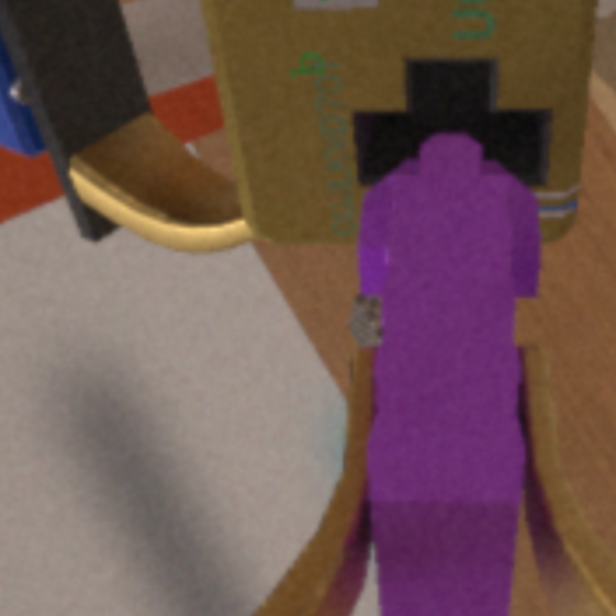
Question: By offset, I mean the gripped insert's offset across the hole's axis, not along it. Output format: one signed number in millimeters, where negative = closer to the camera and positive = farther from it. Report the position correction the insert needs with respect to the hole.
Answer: -1.5
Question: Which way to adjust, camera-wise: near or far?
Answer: Near.
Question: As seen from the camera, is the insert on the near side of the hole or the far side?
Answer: far
